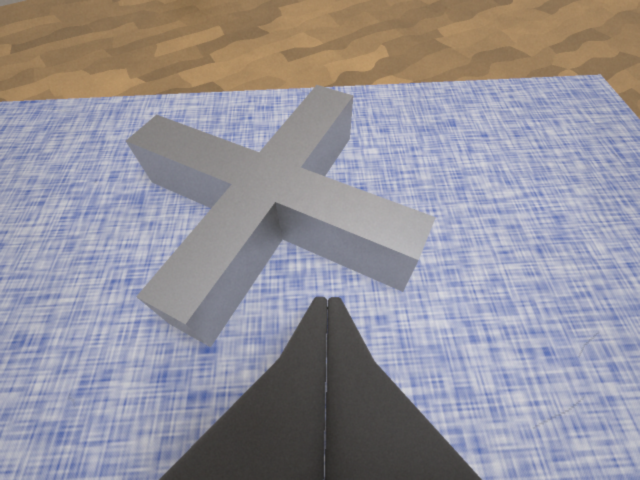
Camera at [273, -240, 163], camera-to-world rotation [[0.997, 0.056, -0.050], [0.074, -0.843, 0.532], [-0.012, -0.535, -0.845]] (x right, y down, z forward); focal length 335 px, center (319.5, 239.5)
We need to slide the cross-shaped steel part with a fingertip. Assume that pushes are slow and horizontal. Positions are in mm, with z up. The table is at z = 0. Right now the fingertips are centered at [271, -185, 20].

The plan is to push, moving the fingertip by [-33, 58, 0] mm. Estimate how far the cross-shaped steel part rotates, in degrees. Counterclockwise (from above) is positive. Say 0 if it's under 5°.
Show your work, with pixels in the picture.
The push goes from [327, 305] to [274, 200].
In the picture, it goes mostly up.
The center of mass is at [271, 197]. Projected to the push's height, it's at [270, 193].
The push's line passes through the center of mass.
Pushing up, through the center of mass, slides it with almost no turn.
Answer: 0

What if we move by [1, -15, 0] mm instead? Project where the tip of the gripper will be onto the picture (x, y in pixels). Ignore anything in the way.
[328, 339]

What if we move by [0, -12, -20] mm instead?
[325, 344]
